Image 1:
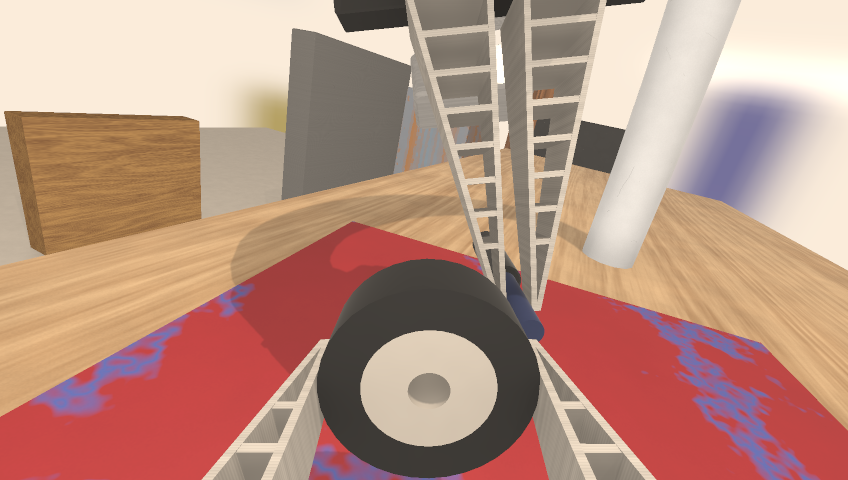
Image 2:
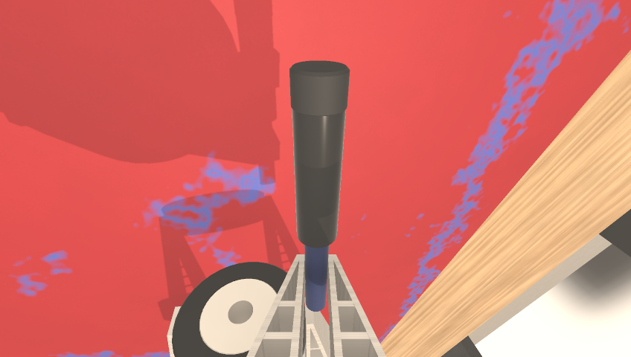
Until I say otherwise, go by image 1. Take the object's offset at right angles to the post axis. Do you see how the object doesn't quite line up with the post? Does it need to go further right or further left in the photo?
It needs to go further right.

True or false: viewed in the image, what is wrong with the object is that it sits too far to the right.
False

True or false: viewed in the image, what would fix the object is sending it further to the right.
True
